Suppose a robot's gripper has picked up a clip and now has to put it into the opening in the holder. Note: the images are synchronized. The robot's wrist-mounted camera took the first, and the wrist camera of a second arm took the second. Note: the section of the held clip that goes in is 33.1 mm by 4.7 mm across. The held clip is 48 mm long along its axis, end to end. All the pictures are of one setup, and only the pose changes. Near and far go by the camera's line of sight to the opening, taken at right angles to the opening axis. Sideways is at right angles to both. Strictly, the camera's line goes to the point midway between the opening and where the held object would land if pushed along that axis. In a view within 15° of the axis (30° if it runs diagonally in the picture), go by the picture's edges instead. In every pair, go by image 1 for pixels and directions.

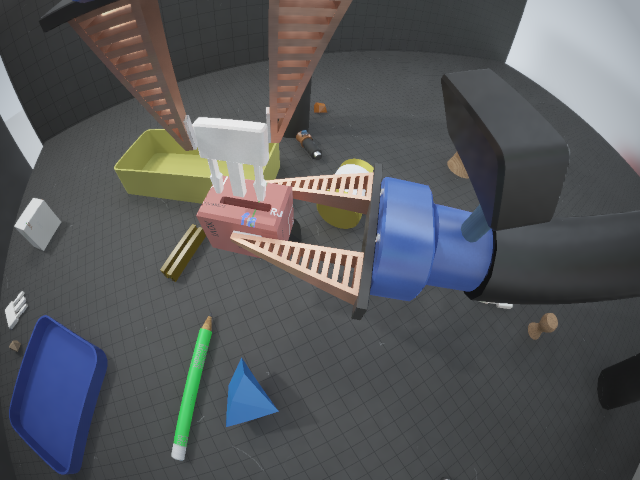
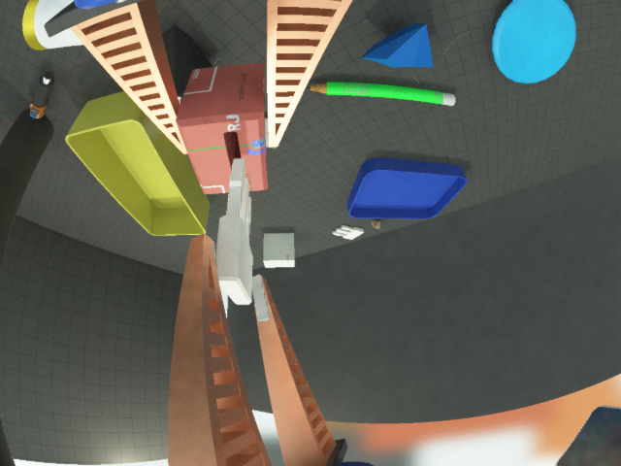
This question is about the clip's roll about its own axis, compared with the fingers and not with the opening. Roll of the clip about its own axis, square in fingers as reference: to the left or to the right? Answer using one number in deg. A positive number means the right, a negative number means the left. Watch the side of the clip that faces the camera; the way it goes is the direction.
-19
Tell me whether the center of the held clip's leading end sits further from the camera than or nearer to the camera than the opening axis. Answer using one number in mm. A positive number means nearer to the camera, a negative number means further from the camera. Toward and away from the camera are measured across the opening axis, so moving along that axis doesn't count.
4
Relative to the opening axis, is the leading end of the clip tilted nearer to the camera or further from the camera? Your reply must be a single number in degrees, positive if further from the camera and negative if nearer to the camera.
-3
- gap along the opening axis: 15 mm

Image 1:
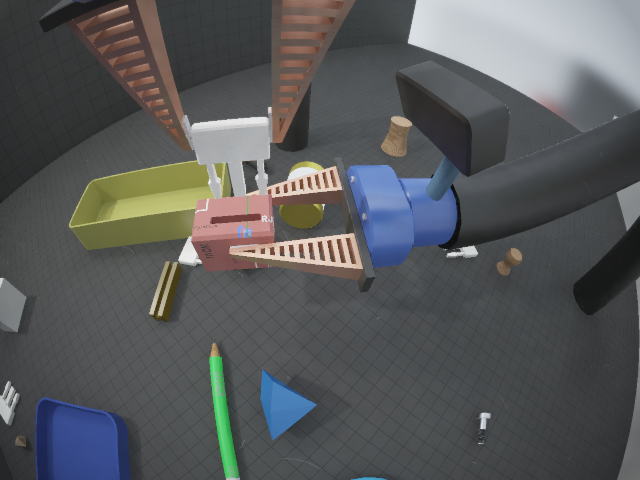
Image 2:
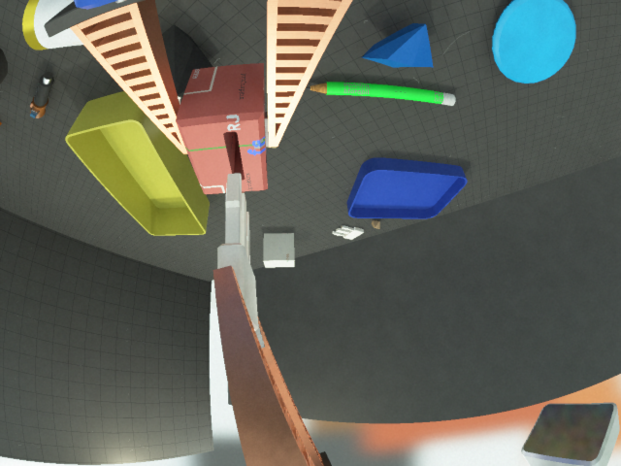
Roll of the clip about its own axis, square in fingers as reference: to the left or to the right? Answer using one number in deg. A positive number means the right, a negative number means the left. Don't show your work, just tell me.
0
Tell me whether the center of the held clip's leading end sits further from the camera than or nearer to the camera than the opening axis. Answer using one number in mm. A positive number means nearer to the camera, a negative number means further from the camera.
5
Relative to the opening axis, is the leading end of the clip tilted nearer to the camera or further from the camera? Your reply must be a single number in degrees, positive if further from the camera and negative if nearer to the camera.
0
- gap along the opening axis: 26 mm

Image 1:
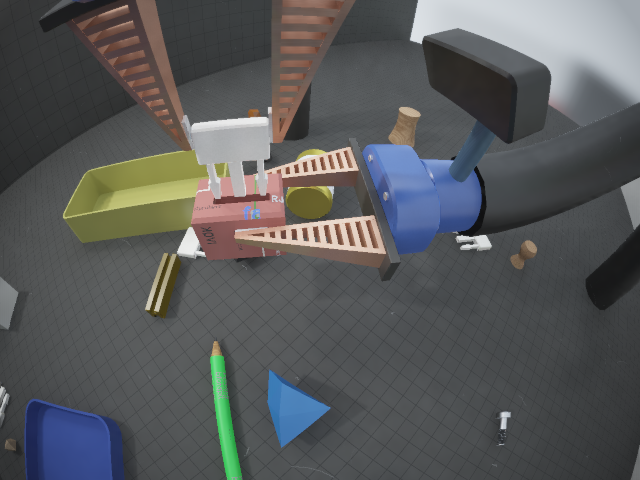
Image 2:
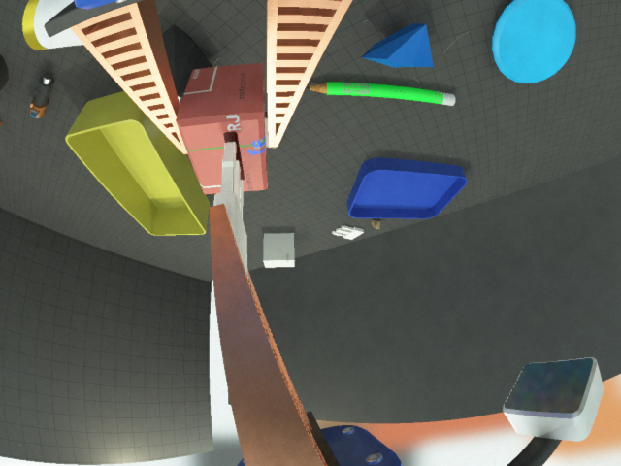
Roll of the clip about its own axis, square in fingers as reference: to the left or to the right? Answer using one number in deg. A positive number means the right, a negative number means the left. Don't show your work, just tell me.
0
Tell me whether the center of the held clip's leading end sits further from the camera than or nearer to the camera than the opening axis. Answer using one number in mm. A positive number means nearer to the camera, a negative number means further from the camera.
0
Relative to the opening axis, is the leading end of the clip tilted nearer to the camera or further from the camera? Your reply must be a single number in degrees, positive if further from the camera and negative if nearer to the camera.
0
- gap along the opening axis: 4 mm

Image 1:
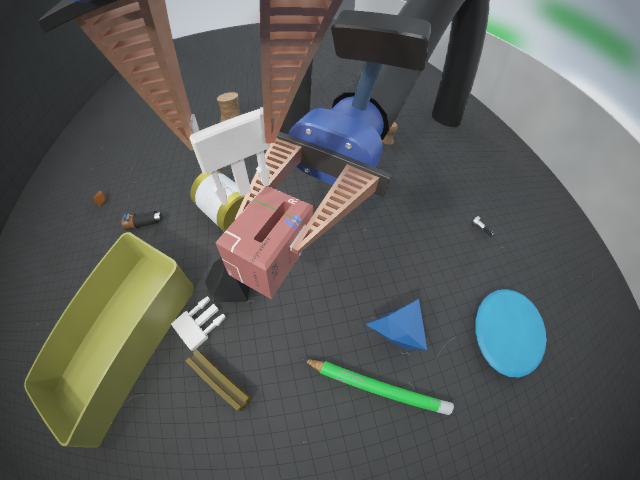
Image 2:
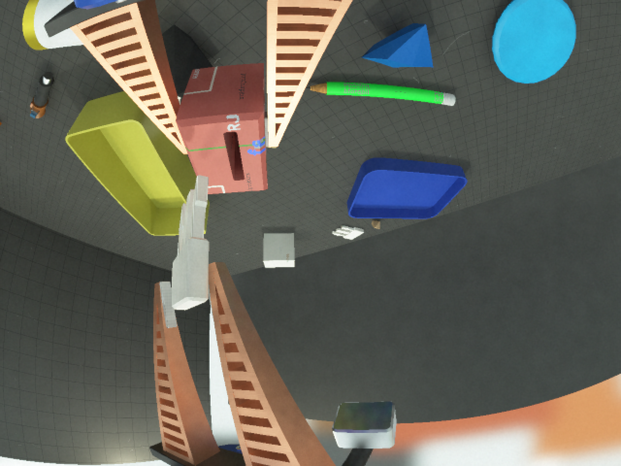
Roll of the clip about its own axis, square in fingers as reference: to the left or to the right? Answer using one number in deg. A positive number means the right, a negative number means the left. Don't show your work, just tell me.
23
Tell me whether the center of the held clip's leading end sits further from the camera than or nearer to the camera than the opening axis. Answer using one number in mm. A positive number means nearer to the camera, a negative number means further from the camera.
-11
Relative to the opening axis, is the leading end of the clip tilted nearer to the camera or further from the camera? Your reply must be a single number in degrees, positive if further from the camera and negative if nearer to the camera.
2
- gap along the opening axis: 17 mm

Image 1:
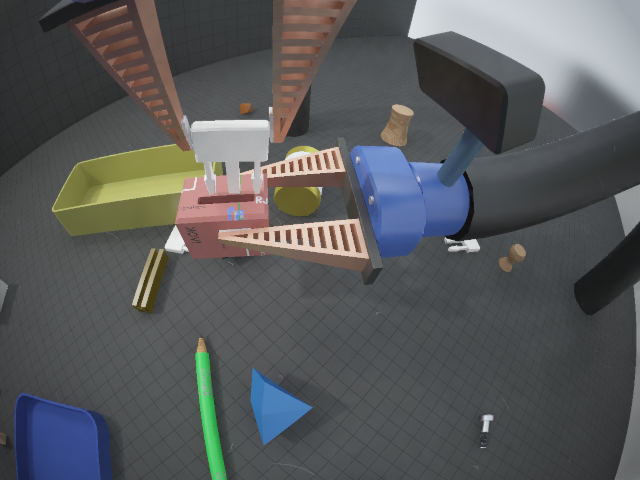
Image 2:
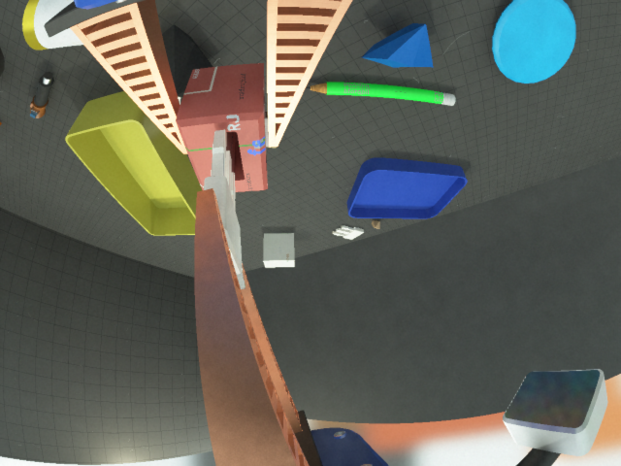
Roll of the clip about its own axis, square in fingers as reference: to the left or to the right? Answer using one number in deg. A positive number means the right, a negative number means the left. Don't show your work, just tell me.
0
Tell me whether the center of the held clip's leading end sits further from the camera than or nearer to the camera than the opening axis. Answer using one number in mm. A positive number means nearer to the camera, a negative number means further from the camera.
-2
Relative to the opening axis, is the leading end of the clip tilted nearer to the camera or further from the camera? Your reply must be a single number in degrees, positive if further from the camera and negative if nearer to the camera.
3
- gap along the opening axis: 3 mm
